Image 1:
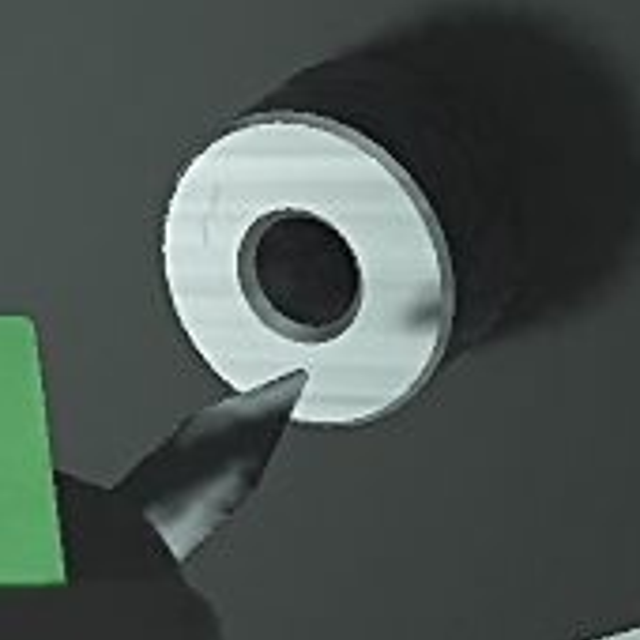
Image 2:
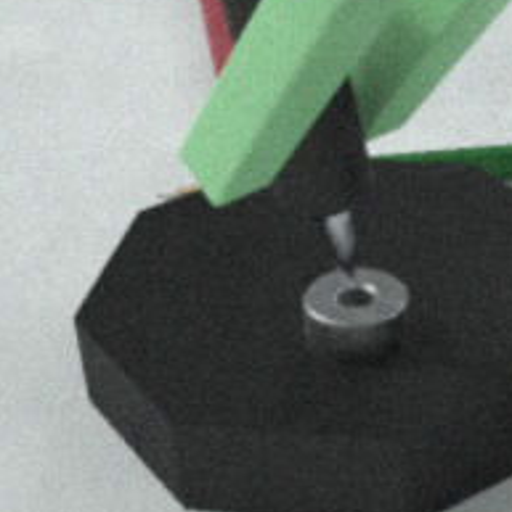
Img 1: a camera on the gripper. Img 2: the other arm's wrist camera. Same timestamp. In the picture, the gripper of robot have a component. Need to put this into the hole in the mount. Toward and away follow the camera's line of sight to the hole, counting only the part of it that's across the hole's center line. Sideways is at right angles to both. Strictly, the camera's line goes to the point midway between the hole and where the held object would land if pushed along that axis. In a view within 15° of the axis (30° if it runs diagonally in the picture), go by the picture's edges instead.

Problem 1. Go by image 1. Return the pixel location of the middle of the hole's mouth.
(299, 276)

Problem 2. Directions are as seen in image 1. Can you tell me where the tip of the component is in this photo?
(302, 374)

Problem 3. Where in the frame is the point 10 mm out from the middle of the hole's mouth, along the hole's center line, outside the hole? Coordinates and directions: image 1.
(185, 366)

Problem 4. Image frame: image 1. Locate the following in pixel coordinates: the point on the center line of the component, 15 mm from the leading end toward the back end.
(106, 564)

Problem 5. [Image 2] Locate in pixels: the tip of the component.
(352, 287)

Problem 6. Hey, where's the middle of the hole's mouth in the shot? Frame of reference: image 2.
(355, 294)

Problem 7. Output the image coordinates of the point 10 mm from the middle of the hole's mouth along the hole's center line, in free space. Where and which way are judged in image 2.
(352, 235)

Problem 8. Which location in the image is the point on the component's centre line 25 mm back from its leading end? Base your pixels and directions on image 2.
(312, 138)

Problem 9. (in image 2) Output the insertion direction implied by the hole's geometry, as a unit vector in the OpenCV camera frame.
[-0.06, 0.79, 0.61]

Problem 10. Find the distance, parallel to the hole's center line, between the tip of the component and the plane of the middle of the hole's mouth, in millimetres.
4 mm

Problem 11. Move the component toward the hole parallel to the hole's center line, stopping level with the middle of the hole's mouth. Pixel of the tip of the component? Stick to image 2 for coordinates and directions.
(353, 308)

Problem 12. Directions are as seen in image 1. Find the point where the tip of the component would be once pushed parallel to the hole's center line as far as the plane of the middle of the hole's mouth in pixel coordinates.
(342, 341)

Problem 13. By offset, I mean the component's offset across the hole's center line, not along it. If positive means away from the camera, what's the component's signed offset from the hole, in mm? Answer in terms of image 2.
-4 mm

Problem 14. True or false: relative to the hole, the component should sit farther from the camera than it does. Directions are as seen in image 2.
True

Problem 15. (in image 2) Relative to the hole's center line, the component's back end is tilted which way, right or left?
left

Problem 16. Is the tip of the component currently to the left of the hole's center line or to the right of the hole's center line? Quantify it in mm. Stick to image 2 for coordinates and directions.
0 mm

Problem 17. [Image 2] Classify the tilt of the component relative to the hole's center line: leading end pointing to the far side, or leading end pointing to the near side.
far side

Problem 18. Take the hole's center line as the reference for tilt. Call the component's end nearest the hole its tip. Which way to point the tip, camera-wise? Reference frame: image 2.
Toward the camera.

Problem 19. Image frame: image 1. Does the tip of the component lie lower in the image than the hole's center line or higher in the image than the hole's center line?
lower

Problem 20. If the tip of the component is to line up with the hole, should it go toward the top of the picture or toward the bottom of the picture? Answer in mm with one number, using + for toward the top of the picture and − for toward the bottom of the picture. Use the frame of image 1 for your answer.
+4
